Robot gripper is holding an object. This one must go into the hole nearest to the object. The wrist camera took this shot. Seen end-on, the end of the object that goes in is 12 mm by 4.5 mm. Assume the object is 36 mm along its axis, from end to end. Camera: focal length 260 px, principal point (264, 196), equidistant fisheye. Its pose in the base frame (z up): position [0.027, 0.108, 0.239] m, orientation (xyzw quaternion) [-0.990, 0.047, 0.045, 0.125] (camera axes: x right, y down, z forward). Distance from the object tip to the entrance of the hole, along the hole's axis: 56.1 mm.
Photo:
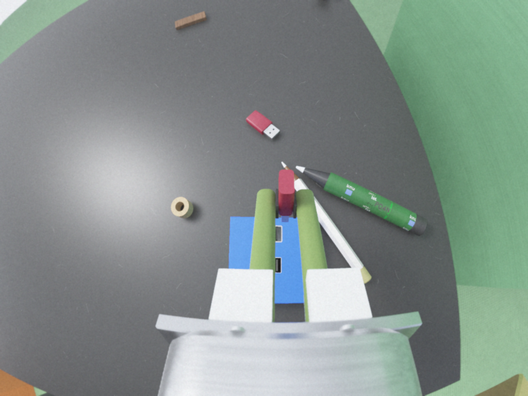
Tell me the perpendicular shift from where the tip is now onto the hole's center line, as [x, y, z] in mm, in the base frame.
[-1.6, -6.7, 0.1]
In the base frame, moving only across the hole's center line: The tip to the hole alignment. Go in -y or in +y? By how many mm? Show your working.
Move right ≈ -1.0 mm, along [0.99, -0.08, -0.11]
Move down in the image ≈ 6.9 mm, along [-0.08, -1.00, 0.00]
y: -1.0 × -0.08 + 6.9 × -1.0 = -6.8 mm
Answer: 6.8 mm -y
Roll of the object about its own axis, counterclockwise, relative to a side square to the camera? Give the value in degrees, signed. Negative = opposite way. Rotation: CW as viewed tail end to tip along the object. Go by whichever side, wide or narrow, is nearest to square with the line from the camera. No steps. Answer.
+4
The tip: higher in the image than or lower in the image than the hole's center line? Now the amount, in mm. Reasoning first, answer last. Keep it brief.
Tip at (284, 214), hole at (278, 233)
Gap along the axis ≈ 56.1 mm
Pushed straight in, it lands at (279, 225)
Its miss has a component of 8.0 px up in the image
Scale that way ≈ 1.17 px/mm
Offset = 8.0 / 1.17 = 6.8 mm
Answer: 6.8 mm higher
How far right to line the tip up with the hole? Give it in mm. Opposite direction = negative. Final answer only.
-1.0
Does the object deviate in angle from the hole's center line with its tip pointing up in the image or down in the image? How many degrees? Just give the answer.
18° down
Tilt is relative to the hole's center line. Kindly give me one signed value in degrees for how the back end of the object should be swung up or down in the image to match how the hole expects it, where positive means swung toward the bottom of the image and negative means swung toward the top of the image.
+18°
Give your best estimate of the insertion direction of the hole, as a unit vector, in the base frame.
[-0.11, 0.01, -0.99]
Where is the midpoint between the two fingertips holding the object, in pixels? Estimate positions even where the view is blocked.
(285, 194)
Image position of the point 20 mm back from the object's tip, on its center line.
(285, 197)
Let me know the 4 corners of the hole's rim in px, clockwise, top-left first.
(275, 226), (281, 226), (281, 241), (275, 241)
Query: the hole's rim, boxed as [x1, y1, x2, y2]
[275, 226, 281, 241]
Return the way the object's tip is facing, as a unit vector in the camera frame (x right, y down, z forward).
[0.04, 0.53, 0.85]
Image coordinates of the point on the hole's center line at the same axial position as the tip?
(283, 224)
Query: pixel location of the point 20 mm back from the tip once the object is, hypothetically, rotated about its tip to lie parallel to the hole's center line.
(287, 207)
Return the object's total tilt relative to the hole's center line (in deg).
18
